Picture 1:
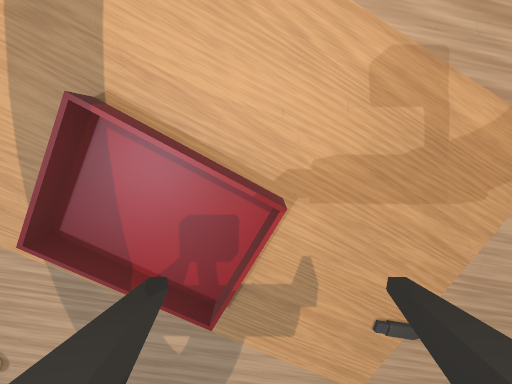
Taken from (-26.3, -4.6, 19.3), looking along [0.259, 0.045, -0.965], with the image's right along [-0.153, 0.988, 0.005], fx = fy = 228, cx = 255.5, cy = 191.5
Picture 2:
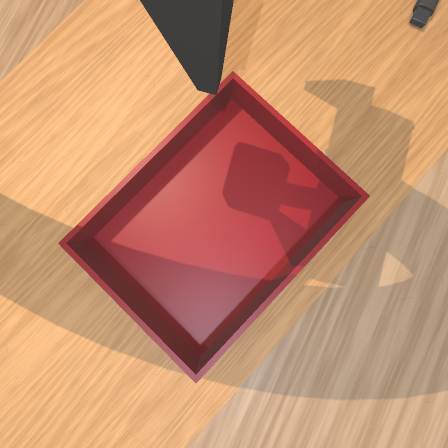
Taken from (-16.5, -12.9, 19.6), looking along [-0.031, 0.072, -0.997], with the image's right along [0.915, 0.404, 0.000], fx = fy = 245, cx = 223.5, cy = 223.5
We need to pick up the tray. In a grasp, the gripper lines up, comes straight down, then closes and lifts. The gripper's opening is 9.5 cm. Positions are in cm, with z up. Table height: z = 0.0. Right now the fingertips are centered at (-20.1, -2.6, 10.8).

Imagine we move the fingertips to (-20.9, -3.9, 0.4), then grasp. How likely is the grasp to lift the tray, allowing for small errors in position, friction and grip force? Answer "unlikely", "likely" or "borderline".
borderline

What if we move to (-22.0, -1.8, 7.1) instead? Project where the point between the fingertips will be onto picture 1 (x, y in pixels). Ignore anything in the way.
(290, 214)

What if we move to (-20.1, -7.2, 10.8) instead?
(171, 268)
